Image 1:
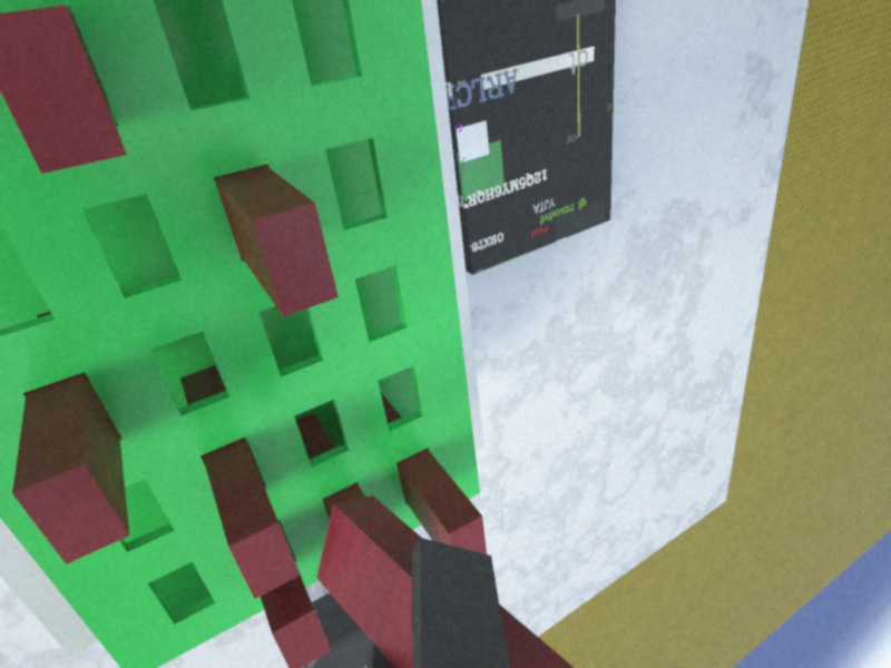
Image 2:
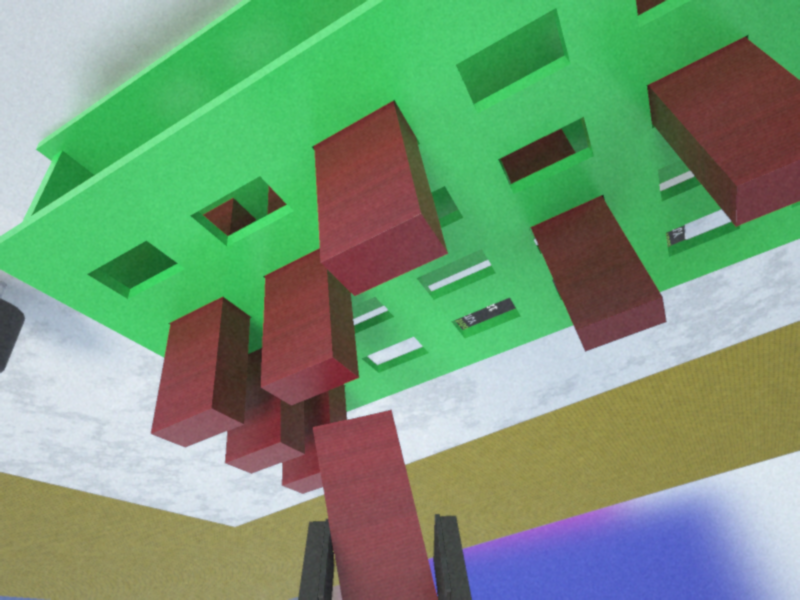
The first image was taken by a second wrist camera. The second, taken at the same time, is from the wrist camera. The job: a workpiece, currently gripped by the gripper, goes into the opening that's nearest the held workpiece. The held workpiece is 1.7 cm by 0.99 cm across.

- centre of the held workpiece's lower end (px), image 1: [344, 535]
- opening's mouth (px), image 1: [322, 433]
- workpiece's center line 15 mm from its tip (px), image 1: [389, 579]
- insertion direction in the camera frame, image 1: [-0.49, -0.42, 0.76]
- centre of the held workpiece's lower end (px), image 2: [353, 424]
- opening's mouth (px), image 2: [356, 319]
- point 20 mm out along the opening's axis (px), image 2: [363, 384]
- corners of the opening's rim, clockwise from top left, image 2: [317, 322], [375, 296], [394, 316], [339, 340]
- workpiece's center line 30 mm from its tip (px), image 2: [384, 574]
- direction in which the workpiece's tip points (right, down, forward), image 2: [-0.24, -0.87, 0.44]
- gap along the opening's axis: 33.2 mm
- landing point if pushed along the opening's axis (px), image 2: [342, 307]
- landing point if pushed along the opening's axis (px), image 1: [297, 445]
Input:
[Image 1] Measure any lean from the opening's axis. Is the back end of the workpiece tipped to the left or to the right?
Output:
right
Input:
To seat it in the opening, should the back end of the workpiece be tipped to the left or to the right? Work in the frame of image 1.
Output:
left
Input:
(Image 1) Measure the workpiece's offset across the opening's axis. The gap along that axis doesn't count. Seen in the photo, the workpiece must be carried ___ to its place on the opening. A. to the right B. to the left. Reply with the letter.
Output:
A
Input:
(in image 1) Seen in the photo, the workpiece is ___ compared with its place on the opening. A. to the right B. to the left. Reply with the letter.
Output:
B
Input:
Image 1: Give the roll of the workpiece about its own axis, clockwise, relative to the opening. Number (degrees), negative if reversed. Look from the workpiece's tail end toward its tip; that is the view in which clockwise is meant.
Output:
+29
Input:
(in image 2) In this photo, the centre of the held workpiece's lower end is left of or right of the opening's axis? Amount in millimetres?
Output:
left, 3.3 mm
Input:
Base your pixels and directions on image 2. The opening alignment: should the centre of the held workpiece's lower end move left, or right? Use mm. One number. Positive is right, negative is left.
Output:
+3.3
